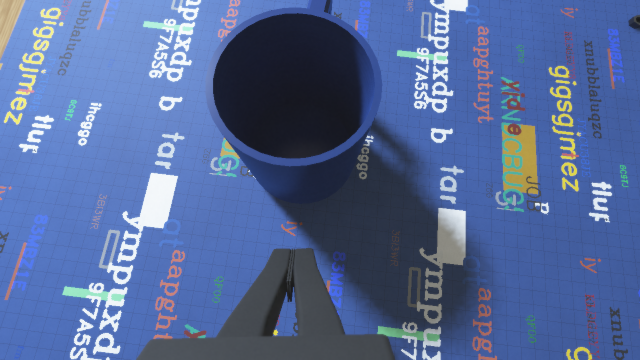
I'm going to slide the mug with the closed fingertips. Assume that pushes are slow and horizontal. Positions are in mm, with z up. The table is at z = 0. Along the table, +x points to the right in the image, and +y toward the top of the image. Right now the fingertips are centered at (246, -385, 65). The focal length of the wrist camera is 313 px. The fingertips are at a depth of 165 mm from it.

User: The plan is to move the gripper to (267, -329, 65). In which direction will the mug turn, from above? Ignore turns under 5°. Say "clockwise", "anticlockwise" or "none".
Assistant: anticlockwise

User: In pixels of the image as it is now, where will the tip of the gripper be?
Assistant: (333, 155)

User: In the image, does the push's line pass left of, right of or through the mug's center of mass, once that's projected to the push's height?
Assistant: Right of it

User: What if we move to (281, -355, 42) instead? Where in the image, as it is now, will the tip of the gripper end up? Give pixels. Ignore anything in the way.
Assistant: (354, 207)
